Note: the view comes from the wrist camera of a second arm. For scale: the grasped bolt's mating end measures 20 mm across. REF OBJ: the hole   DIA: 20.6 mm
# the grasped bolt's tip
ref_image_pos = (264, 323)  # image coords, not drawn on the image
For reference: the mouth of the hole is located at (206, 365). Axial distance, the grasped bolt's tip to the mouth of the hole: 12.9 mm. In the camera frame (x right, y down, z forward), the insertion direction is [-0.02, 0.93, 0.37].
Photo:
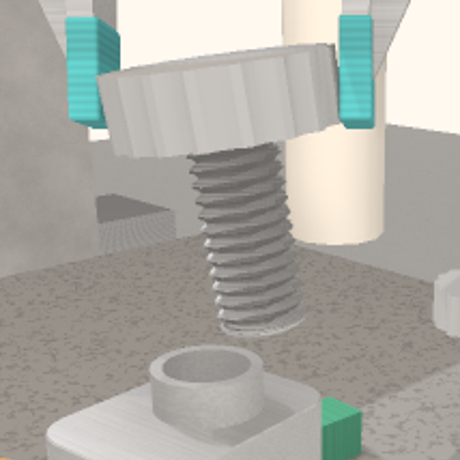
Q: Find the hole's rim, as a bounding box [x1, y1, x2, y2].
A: [162, 349, 250, 382]
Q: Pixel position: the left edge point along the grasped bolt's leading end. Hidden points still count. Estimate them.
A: (223, 329)
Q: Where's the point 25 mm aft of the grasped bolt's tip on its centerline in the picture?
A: (244, 213)
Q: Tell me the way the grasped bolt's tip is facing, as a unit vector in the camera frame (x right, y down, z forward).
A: [0.12, 0.92, 0.37]
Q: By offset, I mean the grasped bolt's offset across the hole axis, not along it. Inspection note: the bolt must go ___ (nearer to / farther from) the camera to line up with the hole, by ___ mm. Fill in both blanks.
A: Farther from, 8.0 mm
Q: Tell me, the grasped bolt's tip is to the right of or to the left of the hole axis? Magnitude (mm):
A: 13.4 mm right
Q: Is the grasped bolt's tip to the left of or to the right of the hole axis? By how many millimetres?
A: 13.4 mm right
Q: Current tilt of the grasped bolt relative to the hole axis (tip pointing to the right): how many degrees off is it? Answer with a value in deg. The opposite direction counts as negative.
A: 8
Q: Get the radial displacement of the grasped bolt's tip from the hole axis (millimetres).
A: 15.6
